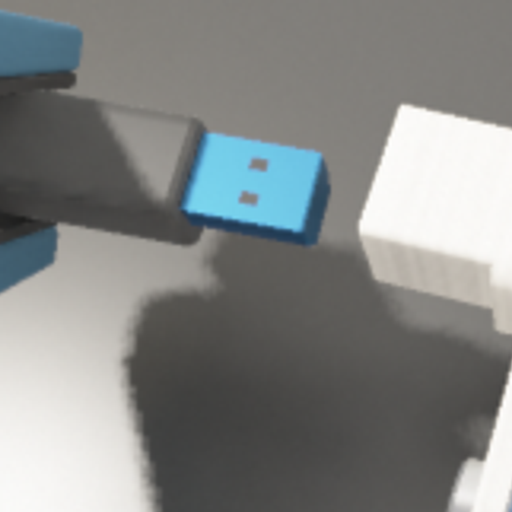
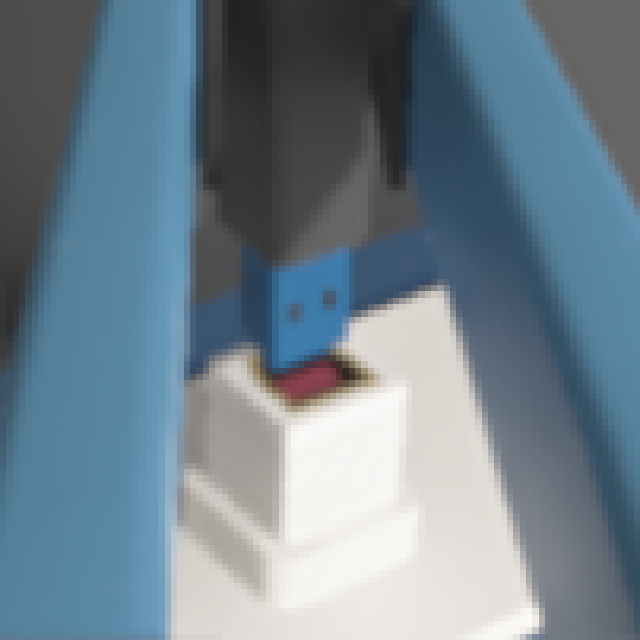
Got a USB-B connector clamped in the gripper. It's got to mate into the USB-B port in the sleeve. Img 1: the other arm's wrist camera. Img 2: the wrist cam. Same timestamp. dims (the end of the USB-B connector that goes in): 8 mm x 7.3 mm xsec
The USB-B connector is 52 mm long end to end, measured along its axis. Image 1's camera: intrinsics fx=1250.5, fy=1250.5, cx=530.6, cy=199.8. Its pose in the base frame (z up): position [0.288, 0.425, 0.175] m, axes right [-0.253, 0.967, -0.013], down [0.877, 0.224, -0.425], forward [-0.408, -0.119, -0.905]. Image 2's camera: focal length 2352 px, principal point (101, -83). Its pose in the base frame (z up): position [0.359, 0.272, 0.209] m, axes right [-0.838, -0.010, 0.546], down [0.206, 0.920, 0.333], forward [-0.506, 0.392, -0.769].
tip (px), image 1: (318, 205)
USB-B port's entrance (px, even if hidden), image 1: (389, 194)
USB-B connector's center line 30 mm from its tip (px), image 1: (20, 152)
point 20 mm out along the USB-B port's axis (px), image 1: (198, 149)
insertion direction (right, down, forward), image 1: [0.97, 0.22, -0.12]
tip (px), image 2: (289, 336)
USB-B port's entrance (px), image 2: (306, 371)
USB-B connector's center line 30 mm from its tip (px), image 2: (290, 51)
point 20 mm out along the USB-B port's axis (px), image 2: (316, 183)
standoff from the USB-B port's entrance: 5.8 mm
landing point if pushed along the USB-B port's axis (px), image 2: (286, 390)
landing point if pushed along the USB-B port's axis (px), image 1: (376, 219)
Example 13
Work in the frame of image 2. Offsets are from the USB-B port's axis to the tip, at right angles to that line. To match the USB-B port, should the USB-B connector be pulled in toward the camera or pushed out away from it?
Pushed out
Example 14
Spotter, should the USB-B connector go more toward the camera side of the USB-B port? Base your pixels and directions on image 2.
No
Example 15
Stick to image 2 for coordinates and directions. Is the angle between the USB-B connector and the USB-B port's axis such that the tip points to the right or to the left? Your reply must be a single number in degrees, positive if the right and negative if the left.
2
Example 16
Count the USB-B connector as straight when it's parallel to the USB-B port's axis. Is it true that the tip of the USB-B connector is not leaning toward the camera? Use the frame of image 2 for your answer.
Yes
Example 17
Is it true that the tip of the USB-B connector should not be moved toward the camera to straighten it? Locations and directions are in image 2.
No
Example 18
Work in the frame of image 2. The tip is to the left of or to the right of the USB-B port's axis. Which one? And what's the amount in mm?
left, 1.8 mm
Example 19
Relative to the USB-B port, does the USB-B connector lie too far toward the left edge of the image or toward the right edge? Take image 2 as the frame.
It lies too far toward the left edge.
